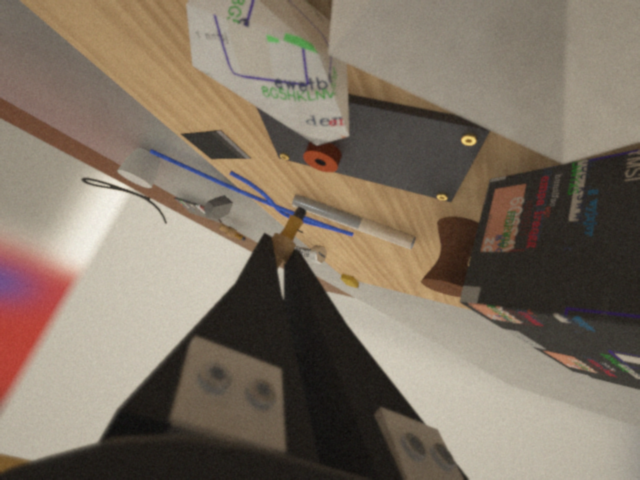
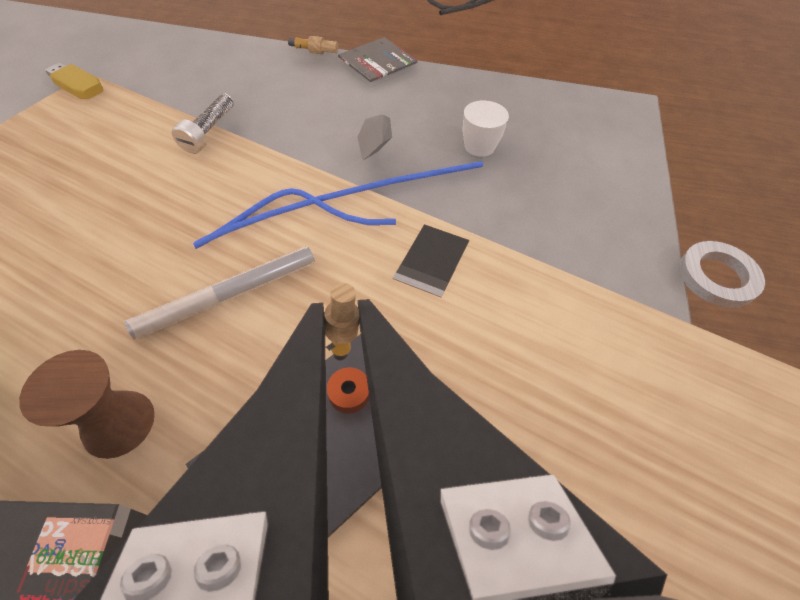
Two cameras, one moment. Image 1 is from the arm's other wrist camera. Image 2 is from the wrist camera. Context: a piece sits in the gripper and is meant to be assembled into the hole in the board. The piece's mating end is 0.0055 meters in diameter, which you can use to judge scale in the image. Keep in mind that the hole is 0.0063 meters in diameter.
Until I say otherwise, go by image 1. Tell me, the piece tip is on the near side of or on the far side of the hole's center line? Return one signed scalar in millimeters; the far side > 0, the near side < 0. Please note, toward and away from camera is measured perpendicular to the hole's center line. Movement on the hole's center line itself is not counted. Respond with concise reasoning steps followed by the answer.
Image 1: leading end at [302, 209], hole at [320, 162]
Image 2: leading end at [340, 355], hole at [348, 387]
Let g be the gap along the axis, d the offset away from image 1's camera, and s the offset to the right in image 1
s ≈ 0.7 mm
In image 1 it looks 23.9 mm out along the axis: 0.89 g + 0.47 d = 23.9
In image 2 it looks 12.3 mm out along the axis: 0.4 g + 0.9 d - 0.17 s = 12.3
Solving: g = 25.6 mm, d = 2.4 mm
So: 2.4
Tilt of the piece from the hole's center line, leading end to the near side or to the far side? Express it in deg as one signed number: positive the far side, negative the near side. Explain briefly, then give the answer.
If it were straight, the piece would be seen about 71° from end-on
It's seen about 73° from end-on
Its tail end leans 73 - 71 = 2° to the far side, so its leading end points to the near side
So: -2
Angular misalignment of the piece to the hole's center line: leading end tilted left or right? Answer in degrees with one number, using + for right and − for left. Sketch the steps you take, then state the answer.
Leading end at [302, 209]
20 mm back along its center line: [282, 244]
If it were straight, that would be at [287, 246]
The difference has a component of 5.3 px left
At about 2.13 px/mm, that's 5.3 / 2.13 = 2.5 mm
Its tail end leans asin(2.5 / 20) = 7° that way, so its leading end points right
So: 7
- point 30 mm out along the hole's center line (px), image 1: [298, 215]
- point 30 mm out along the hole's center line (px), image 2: [342, 354]
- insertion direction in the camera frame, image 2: [-0.02, 0.56, 0.83]
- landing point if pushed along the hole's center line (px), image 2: [345, 383]
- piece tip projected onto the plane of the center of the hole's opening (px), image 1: [320, 164]
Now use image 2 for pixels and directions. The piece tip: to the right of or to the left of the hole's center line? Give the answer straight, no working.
left
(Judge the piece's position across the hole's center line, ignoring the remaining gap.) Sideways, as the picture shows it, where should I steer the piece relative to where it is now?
Further right
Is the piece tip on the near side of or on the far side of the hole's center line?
far side
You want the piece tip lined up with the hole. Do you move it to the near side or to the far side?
near side
